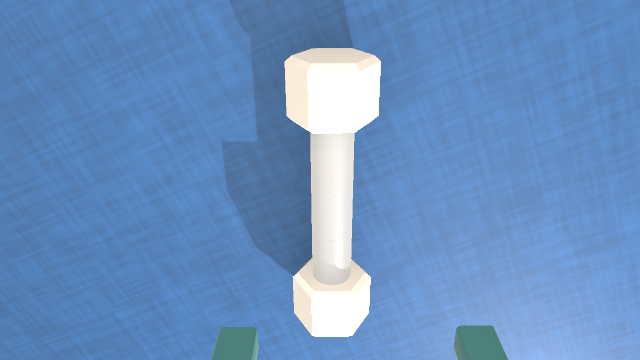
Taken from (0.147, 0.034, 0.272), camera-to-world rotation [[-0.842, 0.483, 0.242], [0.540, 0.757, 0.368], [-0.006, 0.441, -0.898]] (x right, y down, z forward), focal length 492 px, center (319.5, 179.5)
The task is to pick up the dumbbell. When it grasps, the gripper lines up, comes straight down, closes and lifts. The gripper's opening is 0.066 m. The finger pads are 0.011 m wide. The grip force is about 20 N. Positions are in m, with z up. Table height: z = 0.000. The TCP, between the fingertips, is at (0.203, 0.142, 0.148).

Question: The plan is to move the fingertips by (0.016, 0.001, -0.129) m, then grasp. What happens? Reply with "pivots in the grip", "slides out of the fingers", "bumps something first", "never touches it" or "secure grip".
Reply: secure grip
